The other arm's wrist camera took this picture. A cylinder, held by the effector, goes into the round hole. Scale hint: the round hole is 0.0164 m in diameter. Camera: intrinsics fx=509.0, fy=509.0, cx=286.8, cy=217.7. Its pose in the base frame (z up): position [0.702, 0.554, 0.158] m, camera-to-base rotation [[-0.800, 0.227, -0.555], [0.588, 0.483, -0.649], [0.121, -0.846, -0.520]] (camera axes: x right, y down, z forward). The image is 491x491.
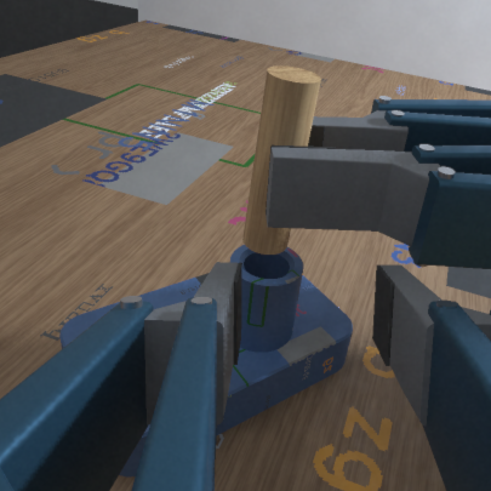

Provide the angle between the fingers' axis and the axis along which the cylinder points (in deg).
85.6°
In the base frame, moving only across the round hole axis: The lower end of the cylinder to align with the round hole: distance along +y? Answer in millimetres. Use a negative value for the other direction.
3
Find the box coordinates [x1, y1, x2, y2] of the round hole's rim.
[244, 248, 290, 276]
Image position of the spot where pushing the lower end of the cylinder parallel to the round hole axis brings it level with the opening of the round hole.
(263, 257)
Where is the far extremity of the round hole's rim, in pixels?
(268, 248)
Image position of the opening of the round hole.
(267, 261)
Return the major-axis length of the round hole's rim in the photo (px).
46 px
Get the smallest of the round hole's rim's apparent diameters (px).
28 px
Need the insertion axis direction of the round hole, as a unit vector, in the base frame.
[0.00, 0.00, -1.00]
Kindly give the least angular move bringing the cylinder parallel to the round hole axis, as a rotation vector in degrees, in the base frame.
[1, 2, 0]
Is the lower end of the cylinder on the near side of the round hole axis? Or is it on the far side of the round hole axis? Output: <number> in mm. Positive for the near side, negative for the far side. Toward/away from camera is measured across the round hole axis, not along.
-2
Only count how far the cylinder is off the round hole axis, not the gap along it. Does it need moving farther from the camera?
No.
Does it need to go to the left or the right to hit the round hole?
right
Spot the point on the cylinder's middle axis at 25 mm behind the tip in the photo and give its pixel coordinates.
(276, 177)
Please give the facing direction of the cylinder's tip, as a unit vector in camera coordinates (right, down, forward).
[-0.16, 0.85, 0.51]
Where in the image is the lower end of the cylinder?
(265, 241)
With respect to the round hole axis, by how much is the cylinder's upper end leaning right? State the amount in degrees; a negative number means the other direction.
2.5
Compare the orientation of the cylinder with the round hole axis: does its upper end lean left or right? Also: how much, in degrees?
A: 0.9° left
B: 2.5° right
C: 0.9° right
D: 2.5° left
B
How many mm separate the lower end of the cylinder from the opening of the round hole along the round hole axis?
7 mm
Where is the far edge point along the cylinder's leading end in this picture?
(266, 229)
